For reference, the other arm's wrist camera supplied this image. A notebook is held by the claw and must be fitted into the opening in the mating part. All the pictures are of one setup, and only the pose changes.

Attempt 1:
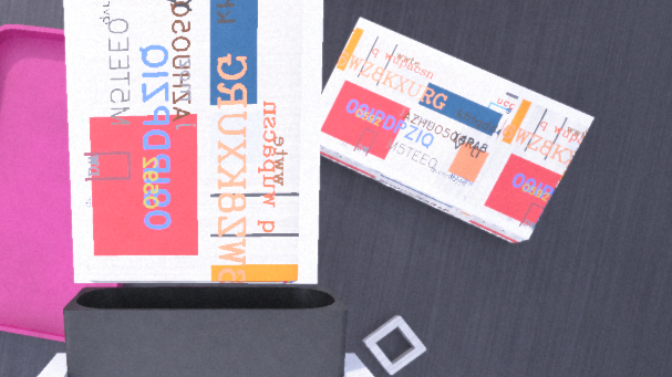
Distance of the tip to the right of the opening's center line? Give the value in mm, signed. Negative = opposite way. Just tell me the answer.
-2.7

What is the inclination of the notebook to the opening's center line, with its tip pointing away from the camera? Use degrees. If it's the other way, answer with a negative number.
-6

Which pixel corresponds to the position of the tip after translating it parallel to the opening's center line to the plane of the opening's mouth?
(195,294)

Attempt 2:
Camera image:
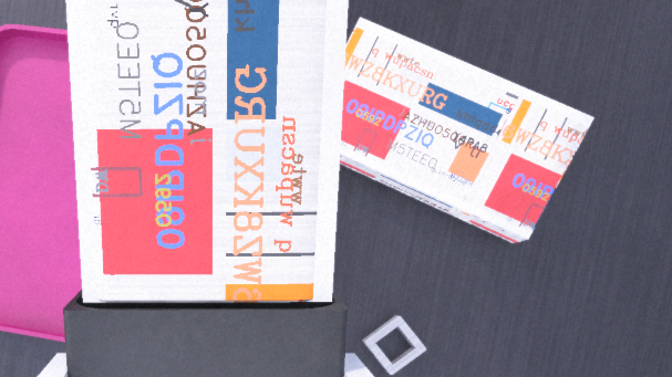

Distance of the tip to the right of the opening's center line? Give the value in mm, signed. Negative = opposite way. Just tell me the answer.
0.0

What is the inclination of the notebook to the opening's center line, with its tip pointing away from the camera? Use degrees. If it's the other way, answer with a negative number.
0

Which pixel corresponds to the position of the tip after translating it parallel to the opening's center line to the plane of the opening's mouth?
(204,297)

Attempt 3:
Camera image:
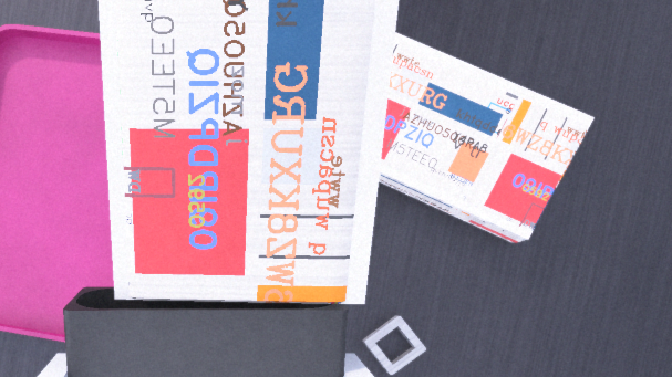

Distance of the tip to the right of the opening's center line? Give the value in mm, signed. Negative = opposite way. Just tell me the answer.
8.4

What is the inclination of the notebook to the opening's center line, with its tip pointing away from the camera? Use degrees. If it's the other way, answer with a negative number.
7

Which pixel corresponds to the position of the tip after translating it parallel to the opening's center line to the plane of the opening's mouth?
(235,297)

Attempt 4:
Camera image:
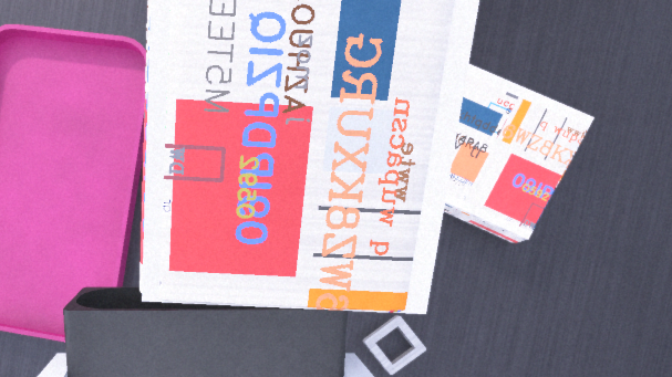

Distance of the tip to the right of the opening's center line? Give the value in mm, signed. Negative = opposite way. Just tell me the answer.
18.0

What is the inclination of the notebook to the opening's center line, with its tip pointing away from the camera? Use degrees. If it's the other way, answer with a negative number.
1

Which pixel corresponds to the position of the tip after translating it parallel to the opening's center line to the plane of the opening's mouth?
(275,315)

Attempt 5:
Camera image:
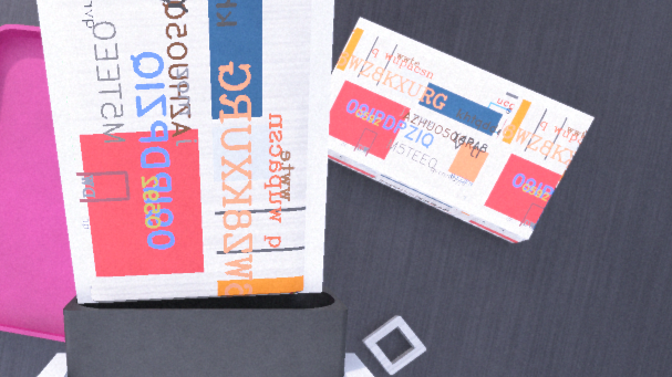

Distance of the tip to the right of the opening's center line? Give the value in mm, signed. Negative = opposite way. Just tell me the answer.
-2.1

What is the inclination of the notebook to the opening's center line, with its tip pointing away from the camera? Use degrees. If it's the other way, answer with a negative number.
9

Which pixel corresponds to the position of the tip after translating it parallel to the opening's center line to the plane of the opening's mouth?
(197,295)

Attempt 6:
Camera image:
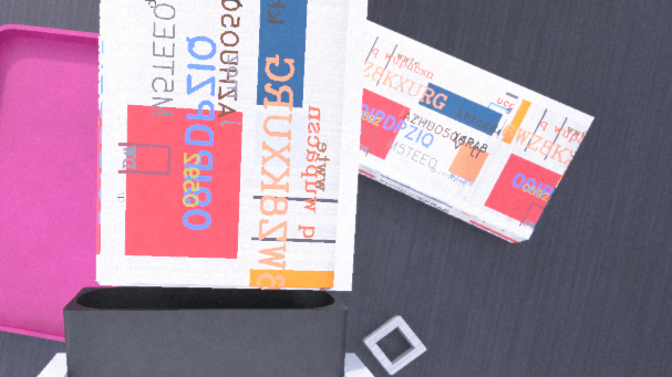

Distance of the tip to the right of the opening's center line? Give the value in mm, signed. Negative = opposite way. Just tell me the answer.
4.0

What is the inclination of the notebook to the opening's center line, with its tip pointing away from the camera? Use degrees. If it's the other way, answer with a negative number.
-9

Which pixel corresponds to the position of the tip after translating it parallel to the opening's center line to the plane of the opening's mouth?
(219,300)

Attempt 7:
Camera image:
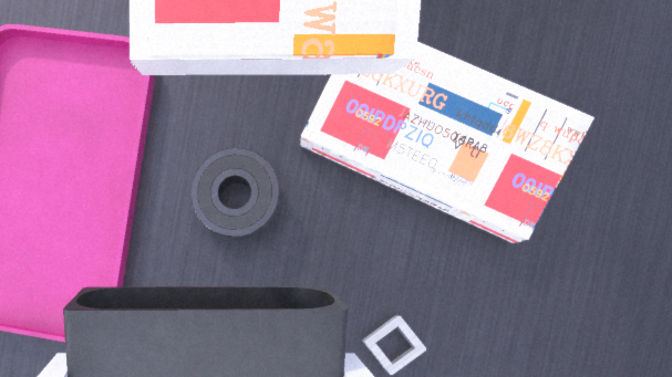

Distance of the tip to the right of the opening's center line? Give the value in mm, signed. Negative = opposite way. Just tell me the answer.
15.0

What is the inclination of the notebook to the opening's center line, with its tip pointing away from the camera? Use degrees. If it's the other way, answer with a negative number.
-2

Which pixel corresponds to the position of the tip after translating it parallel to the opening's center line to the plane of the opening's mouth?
(260,300)

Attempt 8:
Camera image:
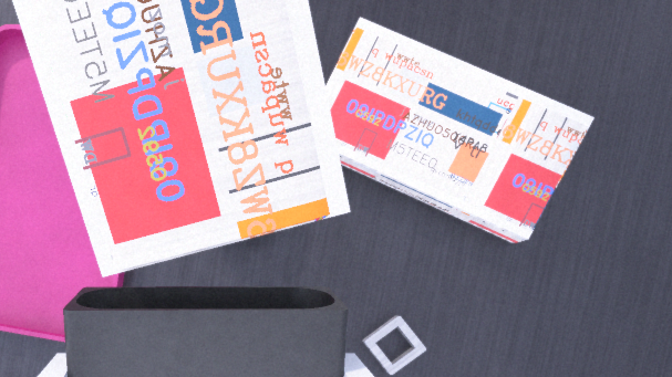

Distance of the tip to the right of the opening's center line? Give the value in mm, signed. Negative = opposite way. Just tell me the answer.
4.4

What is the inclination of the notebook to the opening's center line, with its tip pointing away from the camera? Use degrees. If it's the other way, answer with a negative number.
2

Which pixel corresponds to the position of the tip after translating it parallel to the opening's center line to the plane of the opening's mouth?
(220,297)
